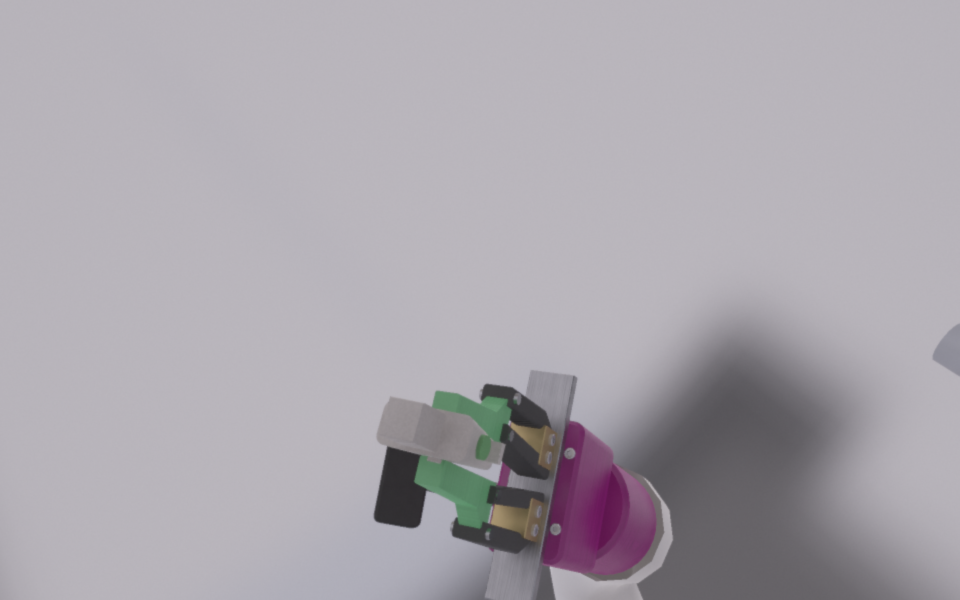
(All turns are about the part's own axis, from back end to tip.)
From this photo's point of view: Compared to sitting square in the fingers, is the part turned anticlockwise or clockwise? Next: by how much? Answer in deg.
Clockwise, 3°
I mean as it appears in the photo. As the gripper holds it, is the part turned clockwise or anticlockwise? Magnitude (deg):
Clockwise, 3°
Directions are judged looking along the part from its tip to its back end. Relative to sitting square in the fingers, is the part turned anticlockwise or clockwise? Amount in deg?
Clockwise, 3°
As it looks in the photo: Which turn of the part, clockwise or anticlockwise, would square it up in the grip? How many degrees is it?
Anticlockwise, 3°
